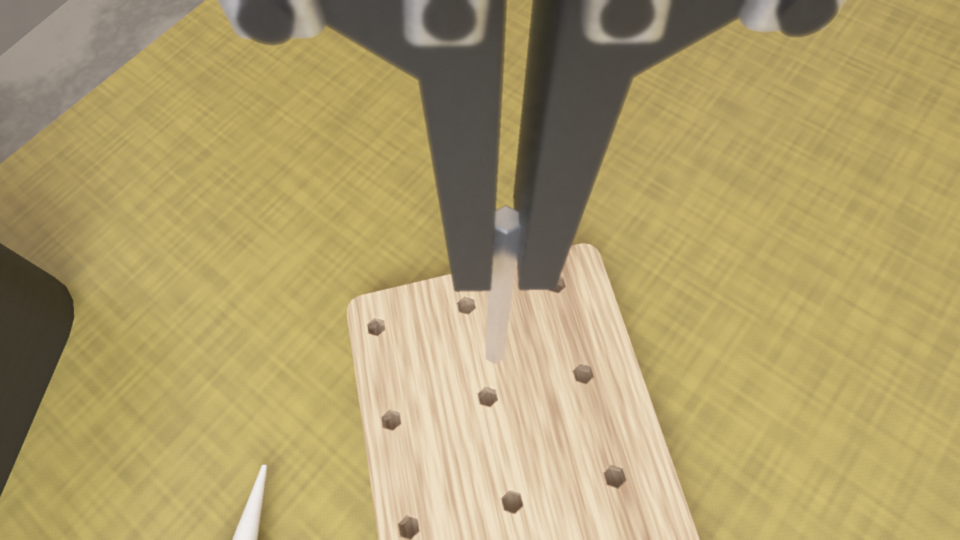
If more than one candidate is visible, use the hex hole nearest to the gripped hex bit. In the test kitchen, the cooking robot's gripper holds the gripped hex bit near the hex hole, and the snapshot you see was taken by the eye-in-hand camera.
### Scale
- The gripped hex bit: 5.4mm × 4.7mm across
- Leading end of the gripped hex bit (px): [494, 354]
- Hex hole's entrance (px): [487, 396]
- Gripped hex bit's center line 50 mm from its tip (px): [501, 271]
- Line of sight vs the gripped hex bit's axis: 18 degrees
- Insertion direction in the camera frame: [0.07, 0.43, 0.90]
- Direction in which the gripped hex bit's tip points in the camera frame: [-0.01, 0.43, 0.90]
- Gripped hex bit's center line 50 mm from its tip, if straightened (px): [480, 272]
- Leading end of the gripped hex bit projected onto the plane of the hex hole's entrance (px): [498, 375]
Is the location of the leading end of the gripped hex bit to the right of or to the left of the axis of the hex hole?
Right
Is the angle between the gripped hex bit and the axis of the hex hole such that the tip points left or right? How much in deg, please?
Left, 5 degrees
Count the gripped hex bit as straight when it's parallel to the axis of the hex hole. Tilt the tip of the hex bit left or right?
Right
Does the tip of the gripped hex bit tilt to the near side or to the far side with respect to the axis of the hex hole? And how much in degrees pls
Far side, 1 degree
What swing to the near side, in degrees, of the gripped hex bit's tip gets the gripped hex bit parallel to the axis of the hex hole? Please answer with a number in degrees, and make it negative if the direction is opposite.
1
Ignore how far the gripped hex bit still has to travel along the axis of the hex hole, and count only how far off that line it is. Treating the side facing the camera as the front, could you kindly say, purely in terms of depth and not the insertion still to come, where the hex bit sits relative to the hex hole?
Behind it
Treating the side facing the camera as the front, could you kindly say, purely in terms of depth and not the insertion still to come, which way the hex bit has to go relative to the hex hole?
Toward the front
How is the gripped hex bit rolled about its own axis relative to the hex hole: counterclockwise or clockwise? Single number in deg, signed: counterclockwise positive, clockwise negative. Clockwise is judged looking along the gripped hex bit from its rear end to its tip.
-11
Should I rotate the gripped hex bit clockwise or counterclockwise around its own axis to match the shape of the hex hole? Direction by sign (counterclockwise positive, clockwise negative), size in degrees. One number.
11
